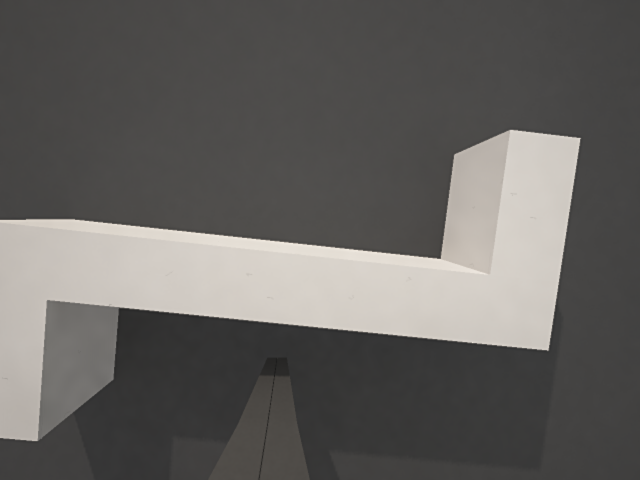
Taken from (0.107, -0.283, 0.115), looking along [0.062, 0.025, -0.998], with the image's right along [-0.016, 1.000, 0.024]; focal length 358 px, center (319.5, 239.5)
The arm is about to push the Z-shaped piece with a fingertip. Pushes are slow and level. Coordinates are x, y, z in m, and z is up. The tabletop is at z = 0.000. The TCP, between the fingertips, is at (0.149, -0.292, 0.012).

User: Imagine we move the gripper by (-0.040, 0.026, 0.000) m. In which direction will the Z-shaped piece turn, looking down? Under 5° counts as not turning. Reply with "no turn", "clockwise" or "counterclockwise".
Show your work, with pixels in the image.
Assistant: The push goes from (277, 362) to (369, 227).
In the image, it goes mostly up.
The center of mass is at (277, 276).
The push's line passes right of the center of mass.
Pushing up, right of the center of mass, turns it counterclockwise.
Answer: counterclockwise
